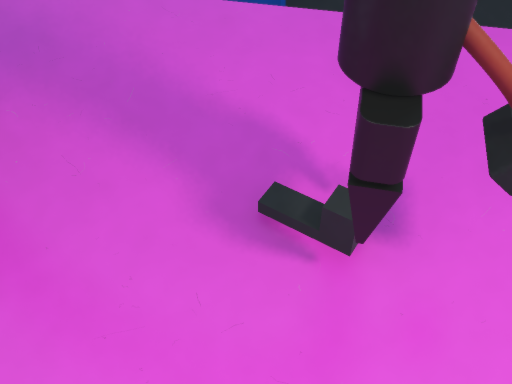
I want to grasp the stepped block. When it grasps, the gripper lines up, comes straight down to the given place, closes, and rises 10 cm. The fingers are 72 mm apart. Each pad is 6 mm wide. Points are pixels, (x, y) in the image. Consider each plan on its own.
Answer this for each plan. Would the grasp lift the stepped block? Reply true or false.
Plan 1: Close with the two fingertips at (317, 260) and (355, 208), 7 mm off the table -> true
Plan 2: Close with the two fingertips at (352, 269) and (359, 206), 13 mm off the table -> true
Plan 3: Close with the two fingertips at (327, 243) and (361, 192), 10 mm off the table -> true
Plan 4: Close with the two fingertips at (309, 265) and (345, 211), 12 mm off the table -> true
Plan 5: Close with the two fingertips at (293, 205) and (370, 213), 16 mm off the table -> false
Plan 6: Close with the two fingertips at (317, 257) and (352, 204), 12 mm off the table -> true
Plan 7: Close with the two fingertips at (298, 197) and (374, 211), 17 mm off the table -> false
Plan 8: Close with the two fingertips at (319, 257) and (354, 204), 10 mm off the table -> true
